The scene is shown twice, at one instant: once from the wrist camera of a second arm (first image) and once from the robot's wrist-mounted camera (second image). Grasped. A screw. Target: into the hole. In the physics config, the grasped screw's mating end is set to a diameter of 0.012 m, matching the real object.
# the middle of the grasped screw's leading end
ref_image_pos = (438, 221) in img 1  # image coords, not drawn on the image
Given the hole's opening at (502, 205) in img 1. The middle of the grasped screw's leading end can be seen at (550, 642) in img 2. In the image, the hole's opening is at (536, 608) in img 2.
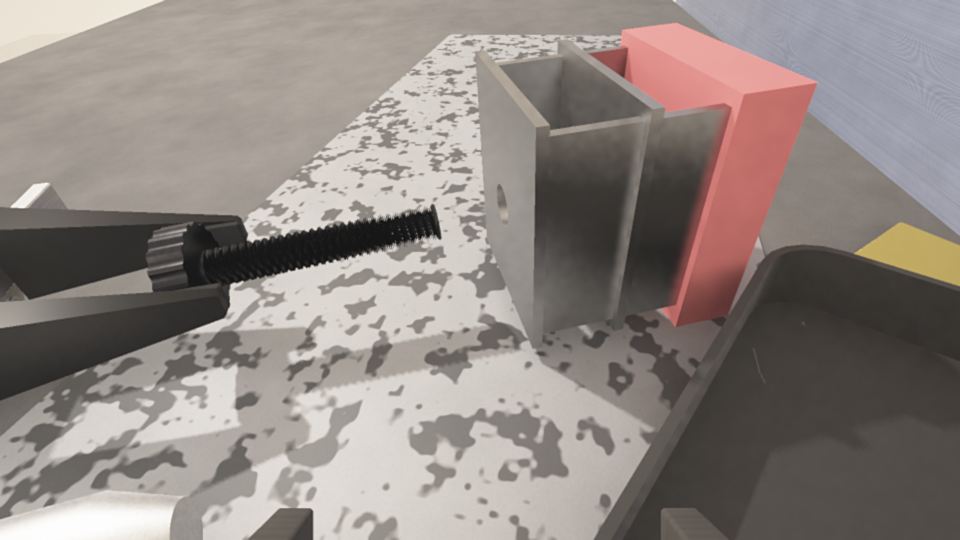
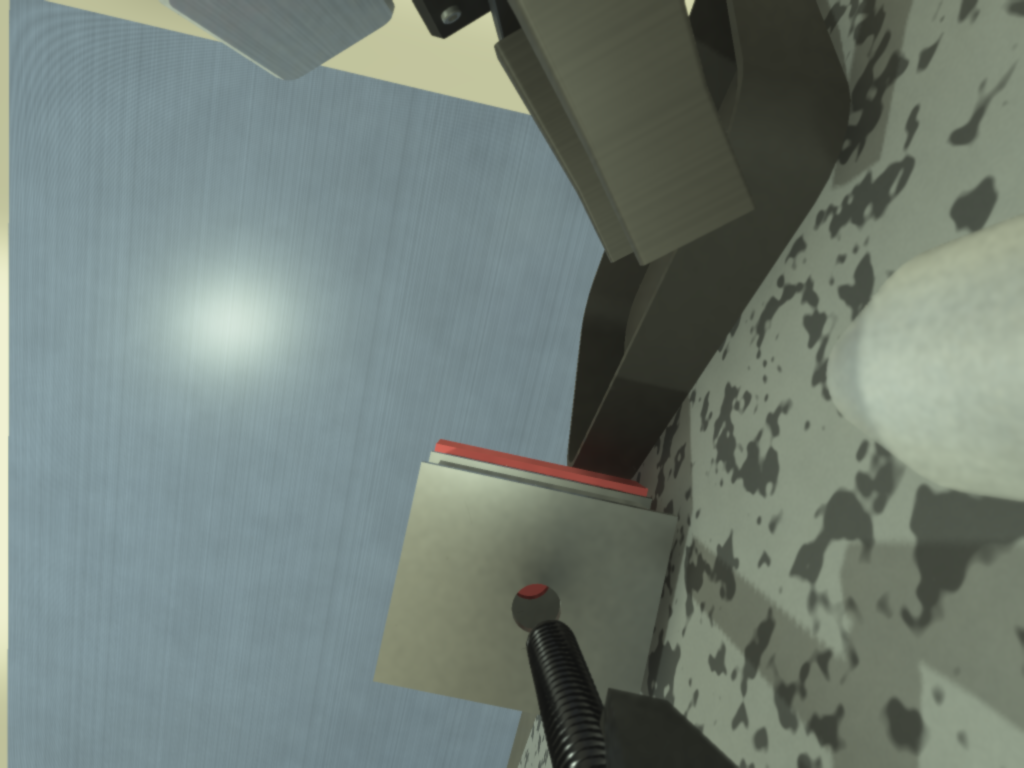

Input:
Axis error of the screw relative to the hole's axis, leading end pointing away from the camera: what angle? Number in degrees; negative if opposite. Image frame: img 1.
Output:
-1

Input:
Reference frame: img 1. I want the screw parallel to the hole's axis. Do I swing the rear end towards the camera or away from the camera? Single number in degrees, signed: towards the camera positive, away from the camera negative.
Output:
+1

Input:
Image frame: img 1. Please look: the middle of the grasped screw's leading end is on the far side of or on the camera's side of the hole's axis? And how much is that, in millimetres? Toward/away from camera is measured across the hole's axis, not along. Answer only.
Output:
1.2 mm to the far side

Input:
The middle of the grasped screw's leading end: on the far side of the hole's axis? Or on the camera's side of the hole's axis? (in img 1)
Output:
far side

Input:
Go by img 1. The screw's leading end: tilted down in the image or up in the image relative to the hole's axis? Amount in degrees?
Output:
2 degrees up

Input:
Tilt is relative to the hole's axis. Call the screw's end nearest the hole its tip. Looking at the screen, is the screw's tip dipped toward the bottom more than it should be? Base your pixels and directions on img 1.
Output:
No

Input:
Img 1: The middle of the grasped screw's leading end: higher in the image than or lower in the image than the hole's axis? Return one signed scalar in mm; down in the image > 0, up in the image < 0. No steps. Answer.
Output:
+1.5

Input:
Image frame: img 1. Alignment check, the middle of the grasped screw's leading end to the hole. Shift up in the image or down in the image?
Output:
up
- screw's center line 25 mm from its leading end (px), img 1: (358, 238)
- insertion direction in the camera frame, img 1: [0.97, -0.19, 0.13]
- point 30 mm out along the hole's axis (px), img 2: (546, 657)
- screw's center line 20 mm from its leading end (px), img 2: (563, 684)
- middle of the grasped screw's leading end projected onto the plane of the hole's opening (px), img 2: (543, 610)
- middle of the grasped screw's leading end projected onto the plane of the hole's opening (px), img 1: (502, 210)

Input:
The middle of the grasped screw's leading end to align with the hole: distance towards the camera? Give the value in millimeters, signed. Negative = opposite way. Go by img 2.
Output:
+1.0

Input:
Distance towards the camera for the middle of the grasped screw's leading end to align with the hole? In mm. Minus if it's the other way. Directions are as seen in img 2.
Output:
+1.0

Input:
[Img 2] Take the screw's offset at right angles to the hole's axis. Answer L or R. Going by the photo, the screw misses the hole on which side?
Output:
R
